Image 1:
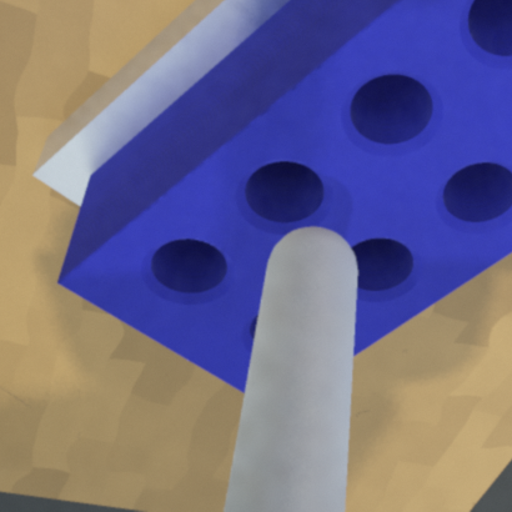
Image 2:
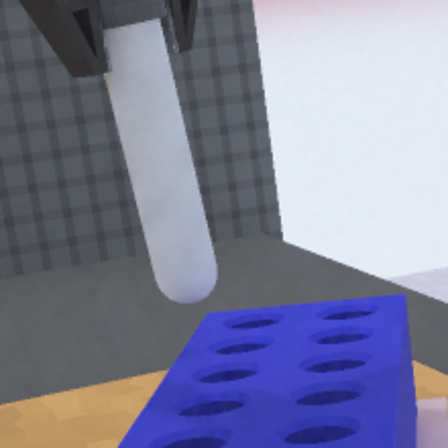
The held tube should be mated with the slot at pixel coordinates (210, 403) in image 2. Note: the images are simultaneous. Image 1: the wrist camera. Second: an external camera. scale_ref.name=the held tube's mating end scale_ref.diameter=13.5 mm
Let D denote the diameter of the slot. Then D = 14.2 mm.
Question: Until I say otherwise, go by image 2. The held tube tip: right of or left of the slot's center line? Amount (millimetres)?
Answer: Left, 0.3 mm
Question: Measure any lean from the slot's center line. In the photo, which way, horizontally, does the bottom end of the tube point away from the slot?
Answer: Right
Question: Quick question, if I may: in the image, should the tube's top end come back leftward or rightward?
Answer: It should come back 5° rightward.
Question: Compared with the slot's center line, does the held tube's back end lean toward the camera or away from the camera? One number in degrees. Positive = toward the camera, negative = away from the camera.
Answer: +3
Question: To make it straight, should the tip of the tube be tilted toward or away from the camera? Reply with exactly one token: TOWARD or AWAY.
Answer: TOWARD
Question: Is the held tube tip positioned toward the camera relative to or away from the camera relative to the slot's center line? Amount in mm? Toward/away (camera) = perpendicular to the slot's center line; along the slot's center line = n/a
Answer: Away, 9.4 mm
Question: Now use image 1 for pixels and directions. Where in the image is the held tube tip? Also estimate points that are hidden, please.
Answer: (315, 242)
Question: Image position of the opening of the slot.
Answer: (284, 198)
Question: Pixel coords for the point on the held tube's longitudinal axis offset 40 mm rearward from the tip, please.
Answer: (290, 467)
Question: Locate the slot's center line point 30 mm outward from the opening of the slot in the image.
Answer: (283, 322)
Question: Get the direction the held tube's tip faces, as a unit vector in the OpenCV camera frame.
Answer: [0.00, -0.60, 0.80]
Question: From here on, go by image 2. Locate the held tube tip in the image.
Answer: (193, 301)
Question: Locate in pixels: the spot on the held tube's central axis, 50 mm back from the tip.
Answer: (136, 67)
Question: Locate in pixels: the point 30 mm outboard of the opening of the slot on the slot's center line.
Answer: (189, 267)
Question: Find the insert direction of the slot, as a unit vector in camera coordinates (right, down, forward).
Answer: [0.11, 0.94, 0.33]
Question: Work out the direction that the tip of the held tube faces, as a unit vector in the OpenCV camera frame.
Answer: [0.18, 0.90, 0.39]
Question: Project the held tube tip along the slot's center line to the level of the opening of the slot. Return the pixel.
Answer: (207, 392)
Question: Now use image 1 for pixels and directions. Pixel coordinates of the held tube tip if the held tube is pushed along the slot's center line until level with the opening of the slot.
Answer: (313, 162)
